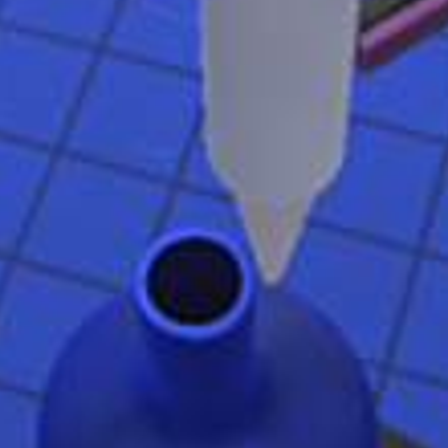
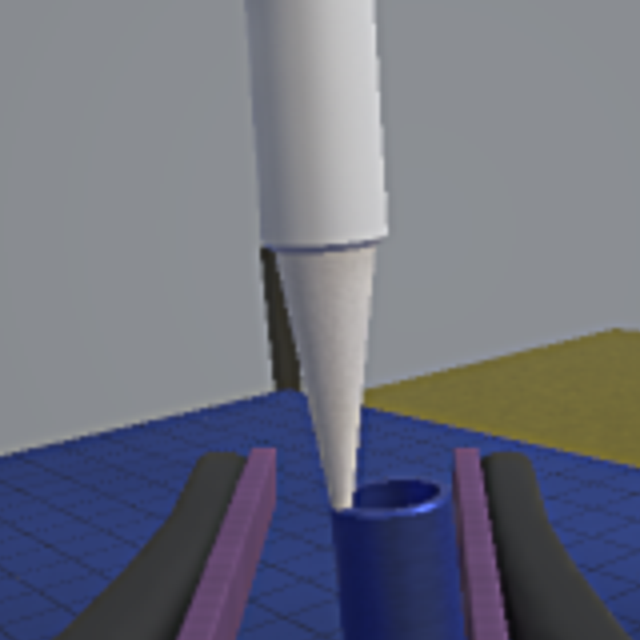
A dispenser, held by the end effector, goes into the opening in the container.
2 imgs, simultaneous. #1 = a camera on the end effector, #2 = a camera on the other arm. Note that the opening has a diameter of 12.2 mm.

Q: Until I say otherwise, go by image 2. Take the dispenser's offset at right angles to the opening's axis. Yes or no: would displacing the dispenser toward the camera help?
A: No

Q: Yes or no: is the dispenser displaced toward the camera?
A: Yes

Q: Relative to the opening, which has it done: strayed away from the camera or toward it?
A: toward

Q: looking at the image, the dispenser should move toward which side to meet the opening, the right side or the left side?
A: the right side

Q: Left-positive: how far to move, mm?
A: -5.9 mm

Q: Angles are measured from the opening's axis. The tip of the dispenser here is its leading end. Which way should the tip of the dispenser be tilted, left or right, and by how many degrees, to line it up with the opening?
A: Right, 2 degrees

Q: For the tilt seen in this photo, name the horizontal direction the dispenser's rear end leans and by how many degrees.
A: Right, 2°
